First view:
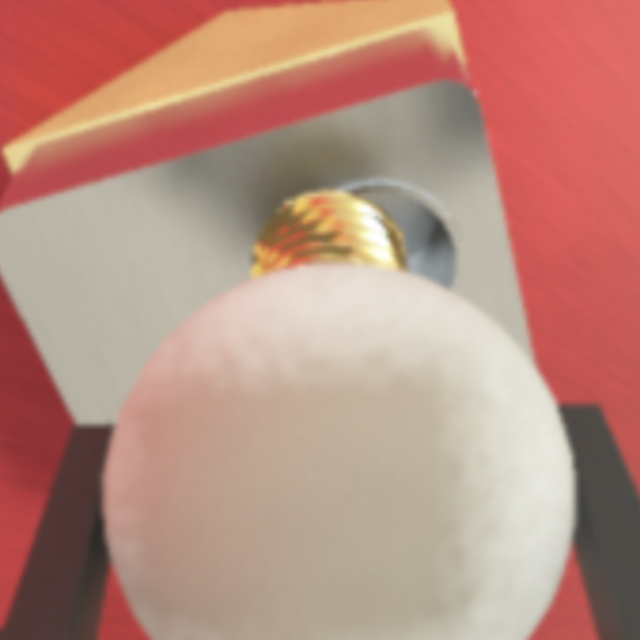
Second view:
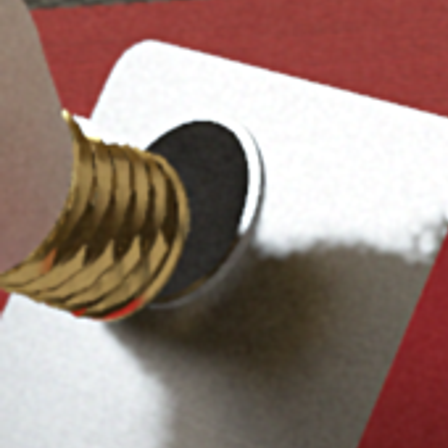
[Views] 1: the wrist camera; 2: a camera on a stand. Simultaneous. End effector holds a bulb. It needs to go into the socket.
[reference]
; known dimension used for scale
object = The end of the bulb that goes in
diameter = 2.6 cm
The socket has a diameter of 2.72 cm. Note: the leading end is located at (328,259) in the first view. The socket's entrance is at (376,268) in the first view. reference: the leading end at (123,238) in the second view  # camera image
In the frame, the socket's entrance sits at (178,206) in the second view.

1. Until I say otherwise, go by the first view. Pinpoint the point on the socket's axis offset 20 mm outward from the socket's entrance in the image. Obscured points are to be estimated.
(385,325)
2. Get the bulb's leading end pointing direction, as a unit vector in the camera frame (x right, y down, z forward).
[-0.02, -0.64, 0.77]
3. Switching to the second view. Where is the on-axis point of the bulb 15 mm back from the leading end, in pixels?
(53,208)
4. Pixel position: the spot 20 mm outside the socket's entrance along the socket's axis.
(81,158)
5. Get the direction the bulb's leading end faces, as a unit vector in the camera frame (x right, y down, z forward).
[0.47, 0.38, 0.80]
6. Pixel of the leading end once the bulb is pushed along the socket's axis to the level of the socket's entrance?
(135,244)
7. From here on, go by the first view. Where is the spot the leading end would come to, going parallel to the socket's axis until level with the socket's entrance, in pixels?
(328,253)
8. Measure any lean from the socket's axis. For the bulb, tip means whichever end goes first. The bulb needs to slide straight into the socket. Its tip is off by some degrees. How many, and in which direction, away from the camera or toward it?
4 degrees, toward the camera.
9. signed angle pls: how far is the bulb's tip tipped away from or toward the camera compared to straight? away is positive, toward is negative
-4°
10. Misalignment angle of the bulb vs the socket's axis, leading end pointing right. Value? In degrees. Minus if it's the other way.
1
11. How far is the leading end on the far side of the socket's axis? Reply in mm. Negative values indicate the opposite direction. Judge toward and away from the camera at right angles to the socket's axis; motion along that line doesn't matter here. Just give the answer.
-3.9
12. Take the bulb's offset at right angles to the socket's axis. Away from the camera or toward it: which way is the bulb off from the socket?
toward
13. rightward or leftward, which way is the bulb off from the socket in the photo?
leftward
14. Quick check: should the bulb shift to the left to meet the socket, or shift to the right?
It should shift to the right.
